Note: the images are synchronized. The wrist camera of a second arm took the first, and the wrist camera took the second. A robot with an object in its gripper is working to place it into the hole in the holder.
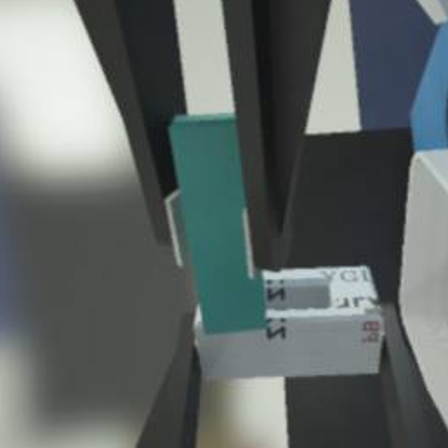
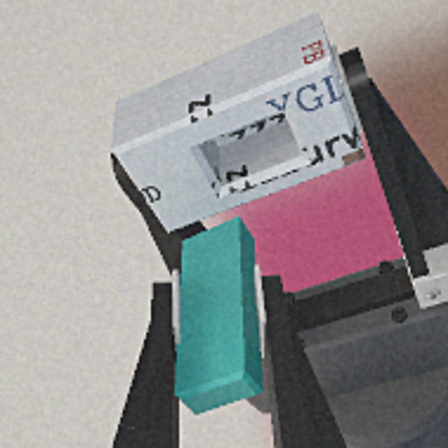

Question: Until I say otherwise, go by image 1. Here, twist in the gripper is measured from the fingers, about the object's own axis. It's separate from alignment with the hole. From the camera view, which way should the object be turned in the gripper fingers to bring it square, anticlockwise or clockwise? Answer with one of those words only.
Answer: clockwise
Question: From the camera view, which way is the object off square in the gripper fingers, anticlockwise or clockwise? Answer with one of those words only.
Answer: anticlockwise
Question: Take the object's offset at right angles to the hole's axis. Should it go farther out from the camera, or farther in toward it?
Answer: Farther out from the camera, 15.3 mm.
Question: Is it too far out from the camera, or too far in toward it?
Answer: Too far in toward the camera, 15.3 mm.
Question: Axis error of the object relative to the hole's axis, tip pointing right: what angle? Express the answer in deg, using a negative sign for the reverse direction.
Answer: 0
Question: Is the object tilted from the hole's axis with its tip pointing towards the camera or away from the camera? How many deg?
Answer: towards, 4°
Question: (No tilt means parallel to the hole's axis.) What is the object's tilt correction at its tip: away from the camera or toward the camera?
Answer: The tip needs 4° away from the camera.
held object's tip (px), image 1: (235, 326)
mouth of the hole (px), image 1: (296, 292)
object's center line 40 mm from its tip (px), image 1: (213, 148)
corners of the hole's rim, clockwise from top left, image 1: (261, 282), (329, 280), (333, 303), (260, 306)
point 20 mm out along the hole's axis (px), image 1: (294, 221)
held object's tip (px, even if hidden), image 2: (218, 236)
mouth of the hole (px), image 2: (251, 155)
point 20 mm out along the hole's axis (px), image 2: (258, 220)
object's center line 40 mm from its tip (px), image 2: (218, 373)
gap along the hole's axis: 1.7 mm
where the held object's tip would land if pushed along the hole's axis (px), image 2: (218, 231)
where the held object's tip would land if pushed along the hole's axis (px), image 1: (236, 332)
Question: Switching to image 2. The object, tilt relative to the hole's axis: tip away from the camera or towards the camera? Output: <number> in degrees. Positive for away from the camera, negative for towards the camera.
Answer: 3
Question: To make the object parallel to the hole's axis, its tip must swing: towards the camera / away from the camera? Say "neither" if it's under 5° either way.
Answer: neither
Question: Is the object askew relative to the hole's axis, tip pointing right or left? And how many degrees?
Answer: right, 2°
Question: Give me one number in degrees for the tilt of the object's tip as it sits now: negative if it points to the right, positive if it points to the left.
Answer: -2°
